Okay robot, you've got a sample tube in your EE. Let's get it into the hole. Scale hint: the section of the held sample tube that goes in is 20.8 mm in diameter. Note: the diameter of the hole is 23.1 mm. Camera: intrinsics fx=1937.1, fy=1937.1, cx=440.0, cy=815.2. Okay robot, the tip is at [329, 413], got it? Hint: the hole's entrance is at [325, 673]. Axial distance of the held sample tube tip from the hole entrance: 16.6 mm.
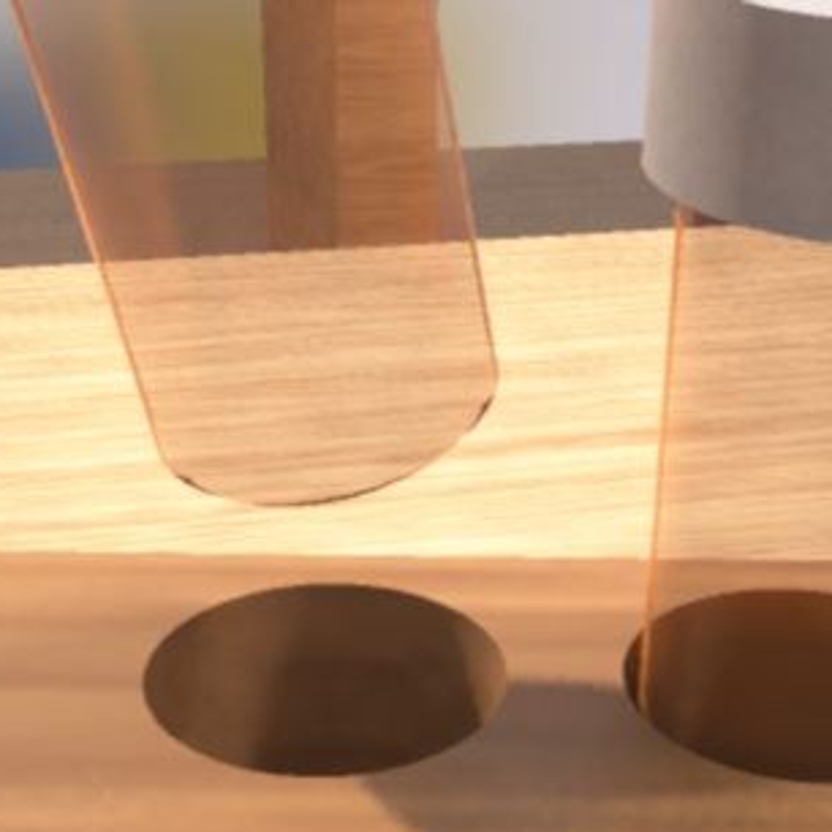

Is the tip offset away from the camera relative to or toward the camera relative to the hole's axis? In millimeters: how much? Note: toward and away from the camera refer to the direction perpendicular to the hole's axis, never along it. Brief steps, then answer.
Tip at [329, 413], hole at [325, 673]
Gap along the axis ≈ 16.6 mm
Pushed straight in, it lands at [336, 652]
Its miss has a component of 20.1 px away from the camera
Scale that way ≈ 8.26 px/mm
Offset = 20.1 / 8.26 = 2.4 mm
So: 2.4 mm away
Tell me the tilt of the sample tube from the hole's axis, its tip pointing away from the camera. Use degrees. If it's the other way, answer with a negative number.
7
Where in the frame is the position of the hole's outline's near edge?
[328, 777]
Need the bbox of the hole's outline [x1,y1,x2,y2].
[142, 583, 506, 777]
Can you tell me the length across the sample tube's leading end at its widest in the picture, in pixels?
314
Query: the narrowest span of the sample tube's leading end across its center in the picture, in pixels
165
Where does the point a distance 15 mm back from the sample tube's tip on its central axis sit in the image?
[269, 177]
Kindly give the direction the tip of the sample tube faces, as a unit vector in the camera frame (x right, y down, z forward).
[0.17, 0.71, 0.68]
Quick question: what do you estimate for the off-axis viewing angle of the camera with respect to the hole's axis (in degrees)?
58
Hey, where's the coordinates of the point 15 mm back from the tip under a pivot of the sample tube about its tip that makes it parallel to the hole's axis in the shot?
[320, 159]
